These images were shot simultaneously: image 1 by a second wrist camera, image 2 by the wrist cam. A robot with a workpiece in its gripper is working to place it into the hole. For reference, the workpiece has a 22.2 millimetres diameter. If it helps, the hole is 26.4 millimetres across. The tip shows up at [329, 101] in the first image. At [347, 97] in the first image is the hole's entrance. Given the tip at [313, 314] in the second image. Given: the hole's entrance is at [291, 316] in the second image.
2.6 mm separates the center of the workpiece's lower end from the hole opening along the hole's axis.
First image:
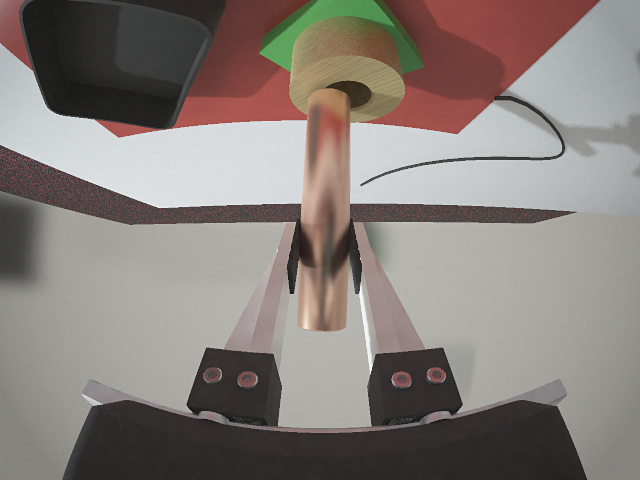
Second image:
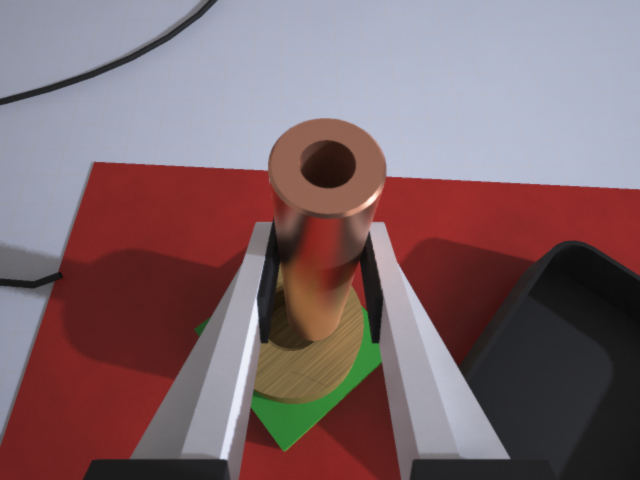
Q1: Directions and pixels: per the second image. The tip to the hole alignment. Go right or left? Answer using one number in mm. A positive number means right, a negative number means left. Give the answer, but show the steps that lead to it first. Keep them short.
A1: Tip at [313, 314], hole at [291, 316]
Gap along the axis ≈ 2.6 mm
Pushed straight in, it lands at [313, 315]
Its miss has a component of 22.4 px right
Scale that way ≈ 2.35 px/mm
Offset = 22.4 / 2.35 = 9.5 mm
Answer: -9.5
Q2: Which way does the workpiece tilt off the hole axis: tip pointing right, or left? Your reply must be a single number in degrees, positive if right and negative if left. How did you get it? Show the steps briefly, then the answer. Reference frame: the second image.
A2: Tip at [313, 314]
50 mm back along its center line: [317, 275]
If it were straight, that would be at [311, 272]
The difference has a component of 5.1 px right
At about 3.15 px/mm, that's 5.1 / 3.15 = 1.6 mm
Its back end leans asin(1.6 / 50) = 2° that way, so its tip points left
Answer: -2
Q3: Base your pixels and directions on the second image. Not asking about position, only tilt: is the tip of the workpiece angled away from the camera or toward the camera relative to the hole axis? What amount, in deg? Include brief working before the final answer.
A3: If it were straight, the workpiece would be seen about 15° from end-on
It's seen about 14° from end-on
Its back end leans 15 - 14 = 1° toward the camera, so its tip points away from the camera
Answer: Away, 1°
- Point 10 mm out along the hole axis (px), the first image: [348, 112]
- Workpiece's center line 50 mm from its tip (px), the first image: [326, 188]
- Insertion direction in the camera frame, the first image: [0.00, -0.99, 0.12]
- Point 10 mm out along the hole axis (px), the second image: [289, 310]
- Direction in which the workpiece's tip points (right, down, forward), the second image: [-0.04, 0.40, 0.91]
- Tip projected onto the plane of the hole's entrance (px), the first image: [329, 97]
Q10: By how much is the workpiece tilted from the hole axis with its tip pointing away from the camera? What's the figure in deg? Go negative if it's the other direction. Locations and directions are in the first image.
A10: 1
